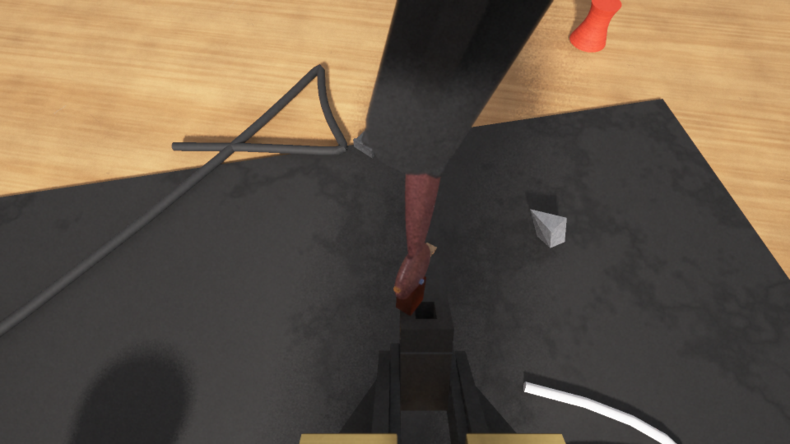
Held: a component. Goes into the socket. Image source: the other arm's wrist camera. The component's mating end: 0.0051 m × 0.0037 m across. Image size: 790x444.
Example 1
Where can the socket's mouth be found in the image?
(425,310)
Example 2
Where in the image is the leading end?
(409,304)
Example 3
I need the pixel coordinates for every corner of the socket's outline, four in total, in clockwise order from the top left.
(414,301), (434,301), (436,318), (415,318)
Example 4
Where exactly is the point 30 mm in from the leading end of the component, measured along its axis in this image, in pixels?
(421,199)
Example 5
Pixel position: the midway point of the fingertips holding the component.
(408,146)
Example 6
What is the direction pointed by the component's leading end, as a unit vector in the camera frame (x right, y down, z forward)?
[-0.04, 0.71, 0.70]
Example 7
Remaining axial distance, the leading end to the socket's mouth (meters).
0.001 m
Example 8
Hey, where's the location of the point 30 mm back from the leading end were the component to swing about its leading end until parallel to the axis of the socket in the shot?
(412,170)
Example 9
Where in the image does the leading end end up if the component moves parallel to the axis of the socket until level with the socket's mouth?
(409,308)
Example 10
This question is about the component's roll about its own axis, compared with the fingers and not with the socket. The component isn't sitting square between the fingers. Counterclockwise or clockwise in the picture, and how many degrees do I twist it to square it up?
Counterclockwise, 23°
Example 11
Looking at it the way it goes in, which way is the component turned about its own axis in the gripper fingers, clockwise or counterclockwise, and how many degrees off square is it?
23° clockwise
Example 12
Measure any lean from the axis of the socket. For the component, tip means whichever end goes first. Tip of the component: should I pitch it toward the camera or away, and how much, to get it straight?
Toward, 19°
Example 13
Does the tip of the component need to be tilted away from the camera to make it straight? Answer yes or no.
no
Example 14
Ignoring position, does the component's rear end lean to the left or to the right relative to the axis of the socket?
Right
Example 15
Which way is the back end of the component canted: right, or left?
It's canted right.
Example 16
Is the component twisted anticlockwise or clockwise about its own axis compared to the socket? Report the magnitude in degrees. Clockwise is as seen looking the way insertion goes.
Clockwise, 34°
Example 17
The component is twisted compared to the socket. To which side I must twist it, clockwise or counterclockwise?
Counterclockwise
